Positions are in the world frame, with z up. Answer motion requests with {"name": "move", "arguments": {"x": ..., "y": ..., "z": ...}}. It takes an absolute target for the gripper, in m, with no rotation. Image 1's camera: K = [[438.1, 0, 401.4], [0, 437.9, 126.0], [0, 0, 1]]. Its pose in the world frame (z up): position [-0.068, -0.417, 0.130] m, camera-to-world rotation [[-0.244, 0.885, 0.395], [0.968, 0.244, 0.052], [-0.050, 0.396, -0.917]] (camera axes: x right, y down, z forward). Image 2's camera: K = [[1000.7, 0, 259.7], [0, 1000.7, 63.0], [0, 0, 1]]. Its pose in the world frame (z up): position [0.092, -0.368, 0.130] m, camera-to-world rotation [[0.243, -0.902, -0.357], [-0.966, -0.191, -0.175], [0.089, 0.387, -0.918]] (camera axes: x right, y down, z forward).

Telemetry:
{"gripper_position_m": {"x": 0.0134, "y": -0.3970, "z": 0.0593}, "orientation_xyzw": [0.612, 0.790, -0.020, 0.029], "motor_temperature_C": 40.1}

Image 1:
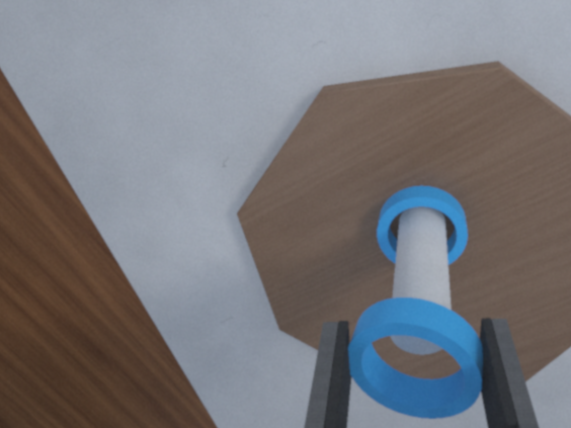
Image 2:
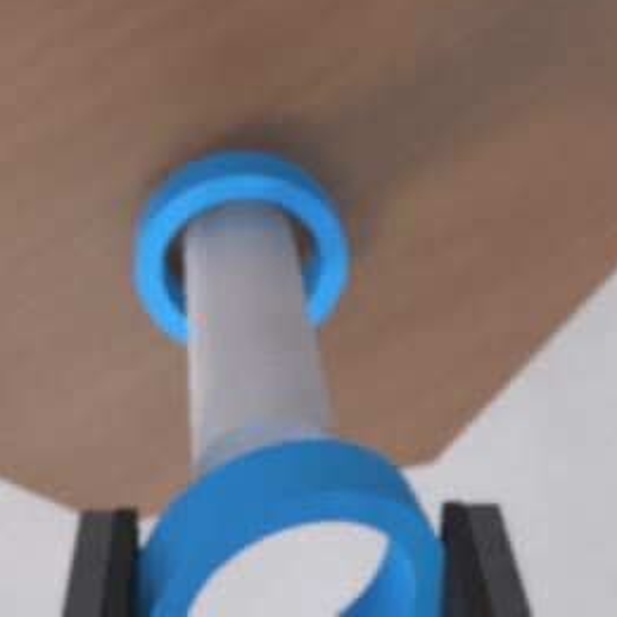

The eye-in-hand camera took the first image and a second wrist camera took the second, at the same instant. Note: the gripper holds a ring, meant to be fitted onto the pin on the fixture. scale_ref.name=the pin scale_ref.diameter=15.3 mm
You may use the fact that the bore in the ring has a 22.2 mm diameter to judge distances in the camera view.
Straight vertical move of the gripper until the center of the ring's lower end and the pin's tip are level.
{"name": "move", "arguments": {"x": 0.0134, "y": -0.3970, "z": 0.0525}}

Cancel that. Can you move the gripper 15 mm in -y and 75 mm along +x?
{"name": "move", "arguments": {"x": 0.0884, "y": -0.4120, "z": 0.0593}}
